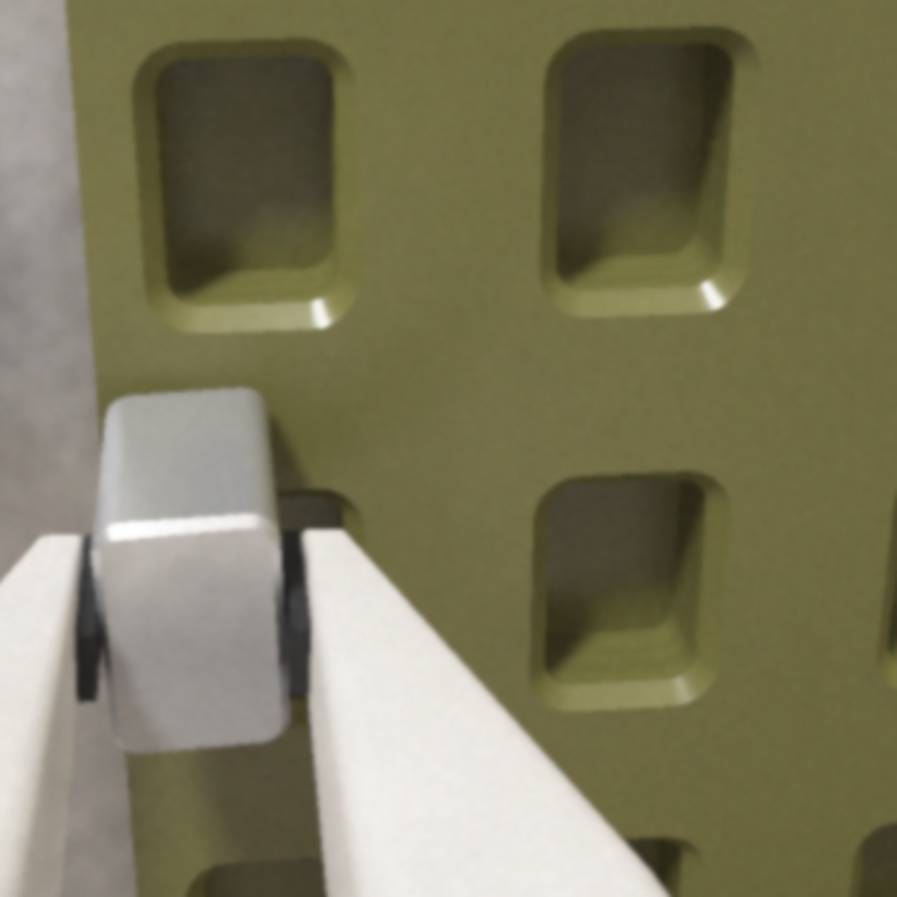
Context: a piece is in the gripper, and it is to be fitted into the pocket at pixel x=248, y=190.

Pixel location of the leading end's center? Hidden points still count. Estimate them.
(193, 493)
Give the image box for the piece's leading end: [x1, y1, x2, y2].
[112, 389, 270, 592]
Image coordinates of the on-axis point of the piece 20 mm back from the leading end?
(193, 612)
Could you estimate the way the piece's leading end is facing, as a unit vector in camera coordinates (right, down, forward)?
[-0.10, -0.37, 0.92]
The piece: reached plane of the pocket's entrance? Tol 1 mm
Yes
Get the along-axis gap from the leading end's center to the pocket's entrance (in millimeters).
0.8 mm
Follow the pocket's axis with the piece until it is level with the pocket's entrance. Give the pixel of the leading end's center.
(194, 489)
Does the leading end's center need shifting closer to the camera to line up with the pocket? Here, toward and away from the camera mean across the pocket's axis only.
Yes
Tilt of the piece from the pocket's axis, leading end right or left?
Left
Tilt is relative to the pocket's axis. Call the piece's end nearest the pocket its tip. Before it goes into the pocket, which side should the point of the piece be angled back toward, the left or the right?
It should be angled back toward the right.
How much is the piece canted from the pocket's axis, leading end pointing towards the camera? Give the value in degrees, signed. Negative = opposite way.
2
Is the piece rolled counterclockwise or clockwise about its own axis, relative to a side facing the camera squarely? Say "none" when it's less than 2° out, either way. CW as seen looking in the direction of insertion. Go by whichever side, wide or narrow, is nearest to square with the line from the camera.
Counterclockwise
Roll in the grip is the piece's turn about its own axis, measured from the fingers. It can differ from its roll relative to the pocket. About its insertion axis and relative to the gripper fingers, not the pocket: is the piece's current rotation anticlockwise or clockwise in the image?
anticlockwise
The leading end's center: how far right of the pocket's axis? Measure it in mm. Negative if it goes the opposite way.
-4.0
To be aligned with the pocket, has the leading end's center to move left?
No
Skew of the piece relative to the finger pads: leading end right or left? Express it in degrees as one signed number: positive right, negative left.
0
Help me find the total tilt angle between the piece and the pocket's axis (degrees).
3°
